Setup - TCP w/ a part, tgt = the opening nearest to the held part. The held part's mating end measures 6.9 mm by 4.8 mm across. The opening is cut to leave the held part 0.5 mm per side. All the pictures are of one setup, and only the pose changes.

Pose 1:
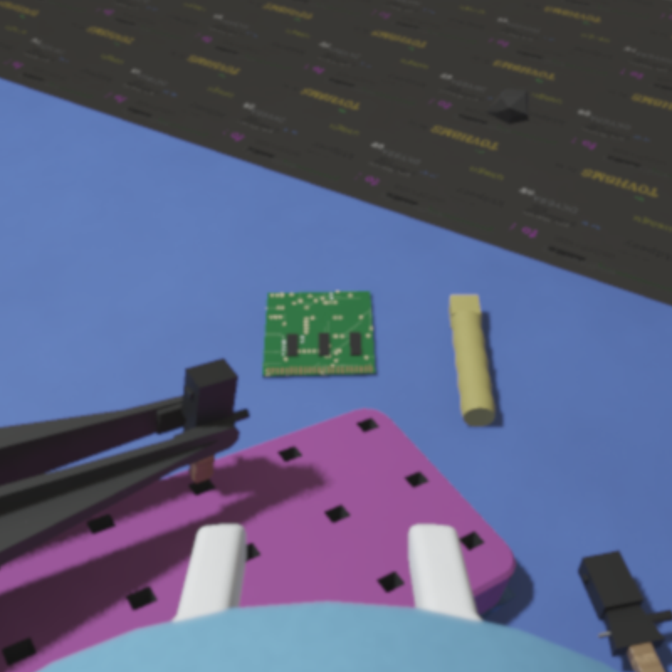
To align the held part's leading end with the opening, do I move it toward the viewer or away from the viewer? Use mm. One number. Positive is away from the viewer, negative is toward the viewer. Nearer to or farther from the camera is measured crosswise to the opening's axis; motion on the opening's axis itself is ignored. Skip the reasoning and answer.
-1.2
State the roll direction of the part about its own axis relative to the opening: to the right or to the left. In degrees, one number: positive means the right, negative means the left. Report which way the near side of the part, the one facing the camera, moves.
-0.4
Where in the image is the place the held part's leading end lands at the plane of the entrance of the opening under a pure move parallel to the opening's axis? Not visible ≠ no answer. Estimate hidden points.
(199, 483)

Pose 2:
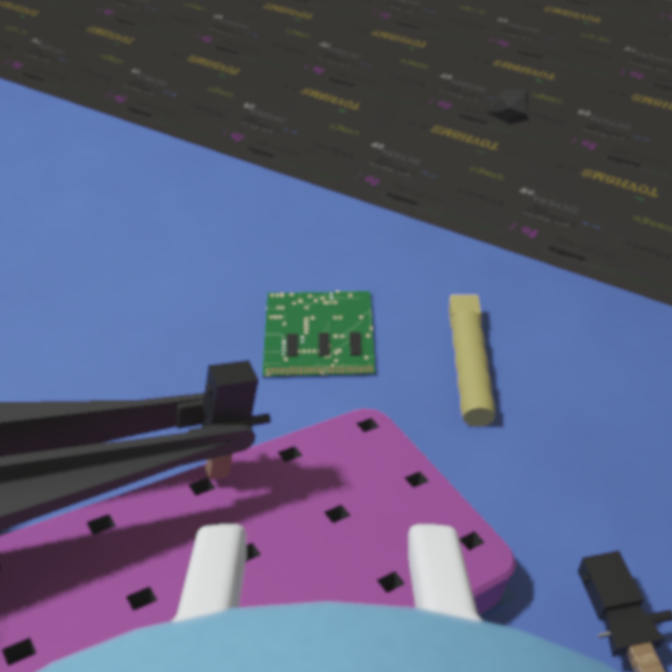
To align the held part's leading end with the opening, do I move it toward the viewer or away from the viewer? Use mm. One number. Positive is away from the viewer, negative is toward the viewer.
-3.1
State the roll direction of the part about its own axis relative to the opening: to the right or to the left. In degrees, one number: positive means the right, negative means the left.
-11.0
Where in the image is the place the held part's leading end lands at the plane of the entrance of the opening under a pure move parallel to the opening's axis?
(216, 481)
